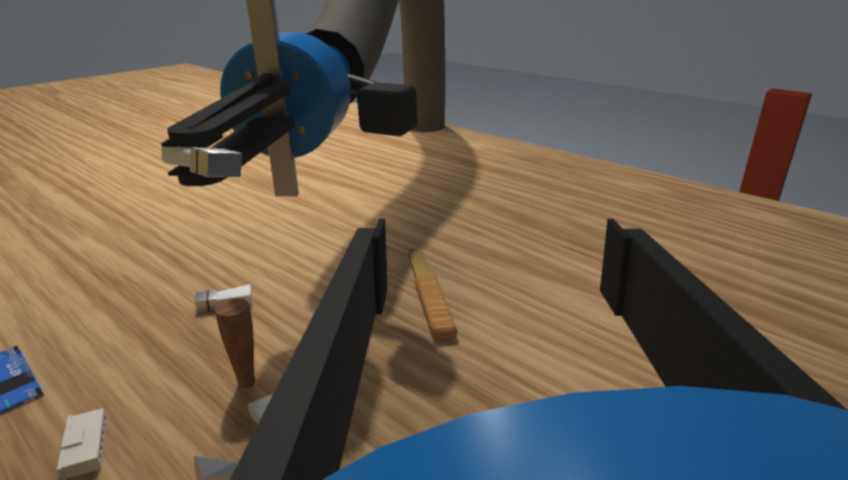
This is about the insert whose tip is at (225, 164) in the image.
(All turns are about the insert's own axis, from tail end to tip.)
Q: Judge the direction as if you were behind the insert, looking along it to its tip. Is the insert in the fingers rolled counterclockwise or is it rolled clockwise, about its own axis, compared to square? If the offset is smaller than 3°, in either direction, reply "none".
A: counterclockwise
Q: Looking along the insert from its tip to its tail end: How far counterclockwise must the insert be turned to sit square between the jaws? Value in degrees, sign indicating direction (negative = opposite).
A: 16
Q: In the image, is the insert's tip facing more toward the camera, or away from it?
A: toward
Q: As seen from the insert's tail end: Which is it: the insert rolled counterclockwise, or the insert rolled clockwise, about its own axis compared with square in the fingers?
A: counterclockwise
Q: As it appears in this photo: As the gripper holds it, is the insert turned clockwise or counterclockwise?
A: clockwise
